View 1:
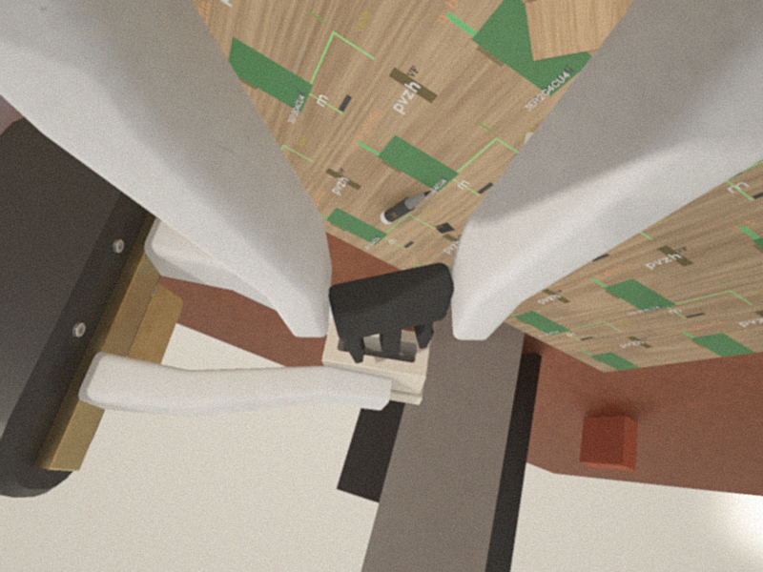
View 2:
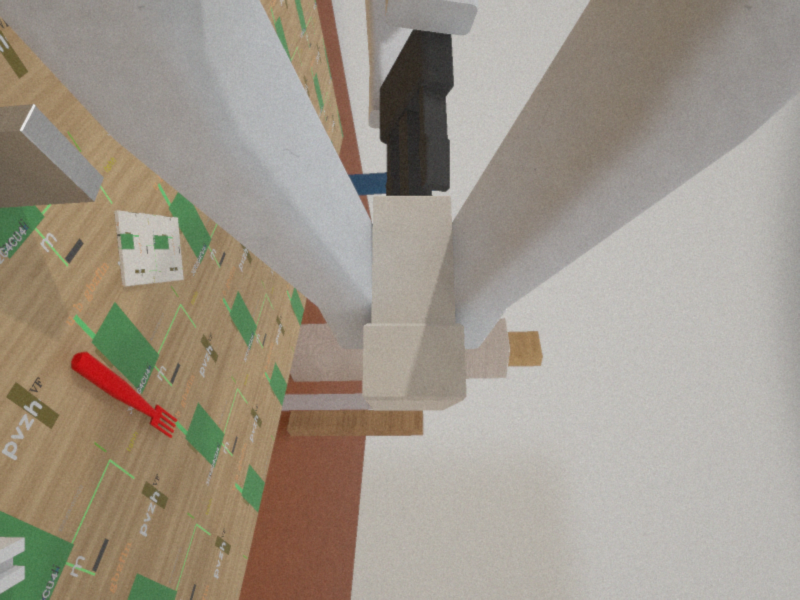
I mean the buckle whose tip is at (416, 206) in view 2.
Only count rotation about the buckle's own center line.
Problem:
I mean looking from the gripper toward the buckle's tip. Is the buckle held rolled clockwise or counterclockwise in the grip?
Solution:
counterclockwise
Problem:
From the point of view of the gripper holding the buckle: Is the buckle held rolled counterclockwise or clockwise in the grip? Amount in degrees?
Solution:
counterclockwise, 14°
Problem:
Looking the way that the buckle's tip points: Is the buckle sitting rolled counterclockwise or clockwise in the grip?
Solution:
counterclockwise
